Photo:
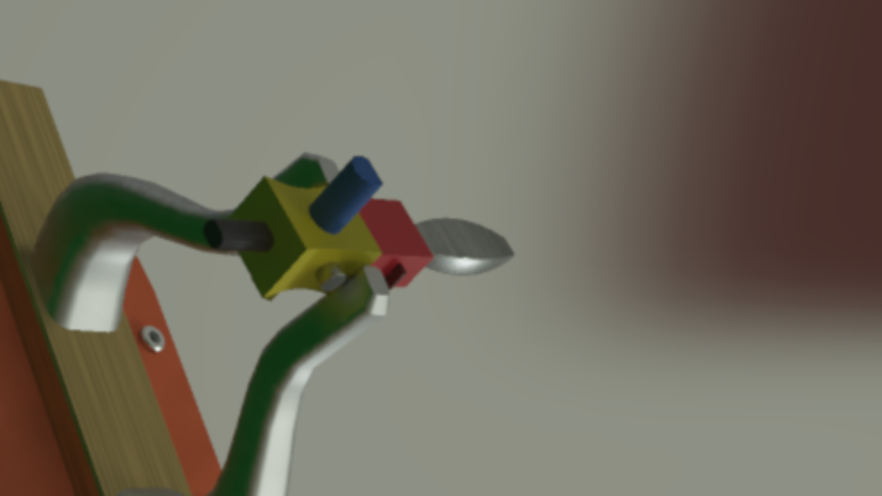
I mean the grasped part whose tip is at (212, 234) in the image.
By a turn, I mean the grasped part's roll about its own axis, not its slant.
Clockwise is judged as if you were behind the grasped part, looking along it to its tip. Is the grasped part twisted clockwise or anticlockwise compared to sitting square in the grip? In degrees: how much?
7.7° clockwise
